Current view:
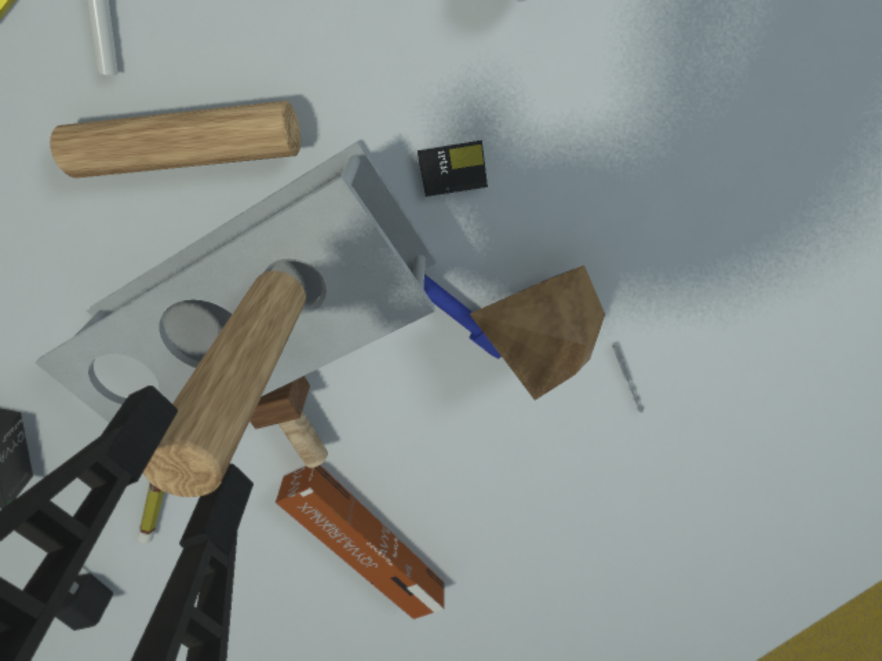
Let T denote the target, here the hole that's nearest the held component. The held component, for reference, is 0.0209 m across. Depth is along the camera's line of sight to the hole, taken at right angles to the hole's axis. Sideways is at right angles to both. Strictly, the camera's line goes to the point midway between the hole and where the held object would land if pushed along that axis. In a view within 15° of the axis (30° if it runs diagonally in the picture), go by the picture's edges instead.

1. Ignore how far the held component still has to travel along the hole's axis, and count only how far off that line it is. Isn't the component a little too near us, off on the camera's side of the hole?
No
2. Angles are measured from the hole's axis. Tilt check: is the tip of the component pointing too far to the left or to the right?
right
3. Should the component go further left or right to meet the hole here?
right
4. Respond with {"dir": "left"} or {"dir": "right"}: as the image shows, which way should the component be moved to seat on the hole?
{"dir": "right"}
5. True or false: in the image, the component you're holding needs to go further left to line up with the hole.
False
